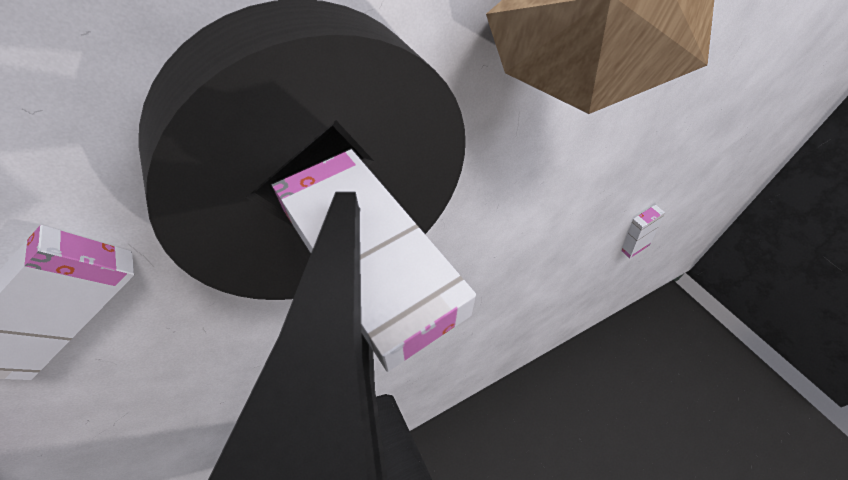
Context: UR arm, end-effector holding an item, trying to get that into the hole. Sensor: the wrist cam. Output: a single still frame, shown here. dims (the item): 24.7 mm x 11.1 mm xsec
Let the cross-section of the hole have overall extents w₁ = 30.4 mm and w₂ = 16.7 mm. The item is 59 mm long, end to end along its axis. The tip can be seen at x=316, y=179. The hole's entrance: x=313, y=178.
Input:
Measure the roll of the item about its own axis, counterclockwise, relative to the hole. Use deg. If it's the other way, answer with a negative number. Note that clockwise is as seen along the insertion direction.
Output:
-25
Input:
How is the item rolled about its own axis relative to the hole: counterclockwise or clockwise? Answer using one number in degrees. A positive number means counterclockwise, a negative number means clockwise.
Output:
-25
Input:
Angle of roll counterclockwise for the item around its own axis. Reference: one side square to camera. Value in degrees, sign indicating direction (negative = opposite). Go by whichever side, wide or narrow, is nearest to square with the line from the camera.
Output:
-14
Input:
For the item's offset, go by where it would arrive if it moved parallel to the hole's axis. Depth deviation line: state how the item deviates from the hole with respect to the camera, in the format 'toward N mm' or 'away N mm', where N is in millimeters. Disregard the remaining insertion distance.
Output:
toward 2 mm
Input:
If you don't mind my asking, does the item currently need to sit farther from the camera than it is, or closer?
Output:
farther
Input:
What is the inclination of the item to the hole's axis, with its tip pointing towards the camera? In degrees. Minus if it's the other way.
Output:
4
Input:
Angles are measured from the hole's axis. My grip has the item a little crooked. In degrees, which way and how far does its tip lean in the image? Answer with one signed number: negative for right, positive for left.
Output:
6°
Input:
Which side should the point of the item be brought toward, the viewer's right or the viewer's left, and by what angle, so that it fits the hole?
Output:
The viewer's right, 6°
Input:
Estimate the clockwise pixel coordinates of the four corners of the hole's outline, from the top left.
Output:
x=255, y=196, x=334, y=128, x=366, y=161, x=295, y=221
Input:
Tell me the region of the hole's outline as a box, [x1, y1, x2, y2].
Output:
[255, 128, 366, 221]
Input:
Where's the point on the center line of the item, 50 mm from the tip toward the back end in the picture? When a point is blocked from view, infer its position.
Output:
x=410, y=305
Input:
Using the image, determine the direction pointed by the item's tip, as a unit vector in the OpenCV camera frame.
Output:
[-0.57, -0.67, 0.47]
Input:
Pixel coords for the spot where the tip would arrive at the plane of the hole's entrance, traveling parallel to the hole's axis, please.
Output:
x=313, y=172
